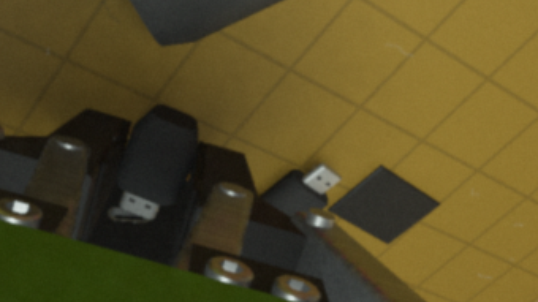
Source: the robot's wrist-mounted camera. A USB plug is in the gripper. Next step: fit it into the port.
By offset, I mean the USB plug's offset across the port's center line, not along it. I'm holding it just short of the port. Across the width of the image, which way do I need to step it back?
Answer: To the left.

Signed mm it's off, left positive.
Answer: -1.3 mm

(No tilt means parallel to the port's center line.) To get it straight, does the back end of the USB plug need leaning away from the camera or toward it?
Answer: Toward the camera

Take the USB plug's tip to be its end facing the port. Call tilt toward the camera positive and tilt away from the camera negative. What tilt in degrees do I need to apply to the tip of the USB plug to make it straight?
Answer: -4°

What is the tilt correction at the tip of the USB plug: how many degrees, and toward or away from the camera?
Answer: 4° away from the camera

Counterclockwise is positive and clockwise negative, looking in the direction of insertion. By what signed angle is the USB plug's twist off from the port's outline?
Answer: -19°

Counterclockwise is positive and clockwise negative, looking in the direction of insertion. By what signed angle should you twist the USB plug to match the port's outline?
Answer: +19°

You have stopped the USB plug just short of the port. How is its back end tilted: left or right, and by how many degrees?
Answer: Right, 6°

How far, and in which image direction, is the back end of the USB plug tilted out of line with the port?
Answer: 6° to the right

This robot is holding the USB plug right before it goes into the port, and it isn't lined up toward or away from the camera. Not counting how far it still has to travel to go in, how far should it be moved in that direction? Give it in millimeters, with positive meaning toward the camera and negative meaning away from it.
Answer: -5.2 mm
